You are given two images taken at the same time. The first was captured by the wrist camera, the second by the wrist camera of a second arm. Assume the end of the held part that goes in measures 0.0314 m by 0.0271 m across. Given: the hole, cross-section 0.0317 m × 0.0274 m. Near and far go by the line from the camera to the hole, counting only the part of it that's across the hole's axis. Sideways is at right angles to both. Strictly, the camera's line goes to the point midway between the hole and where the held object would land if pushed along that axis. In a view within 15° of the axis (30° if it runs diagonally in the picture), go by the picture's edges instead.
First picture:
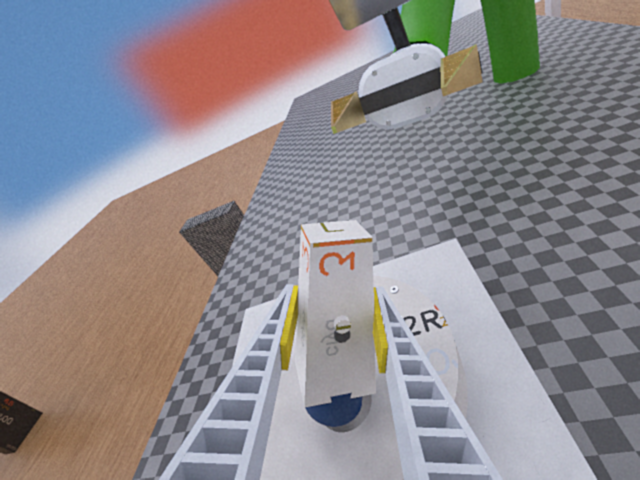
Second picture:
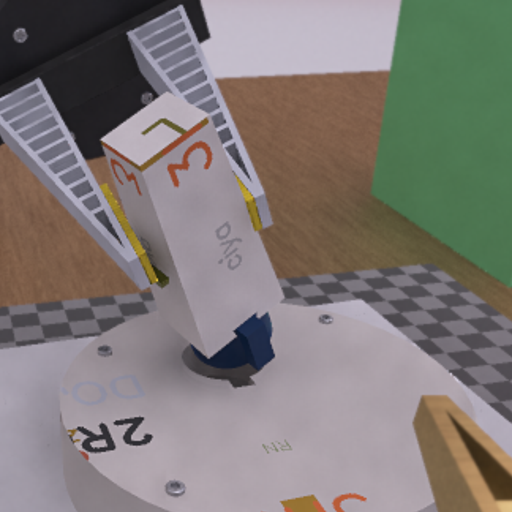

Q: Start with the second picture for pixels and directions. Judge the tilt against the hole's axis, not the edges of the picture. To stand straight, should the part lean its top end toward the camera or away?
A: away
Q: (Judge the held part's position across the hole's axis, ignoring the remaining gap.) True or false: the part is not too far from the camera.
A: False
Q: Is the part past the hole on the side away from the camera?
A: Yes
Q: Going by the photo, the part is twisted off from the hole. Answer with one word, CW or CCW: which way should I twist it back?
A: CW
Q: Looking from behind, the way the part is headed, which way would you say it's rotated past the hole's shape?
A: Counterclockwise.
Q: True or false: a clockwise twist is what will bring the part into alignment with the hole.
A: True
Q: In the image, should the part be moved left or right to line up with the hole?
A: Left
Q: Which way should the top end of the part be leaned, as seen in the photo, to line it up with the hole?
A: Right
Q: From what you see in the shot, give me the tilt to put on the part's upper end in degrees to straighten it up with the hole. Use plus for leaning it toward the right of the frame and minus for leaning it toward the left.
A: 16°
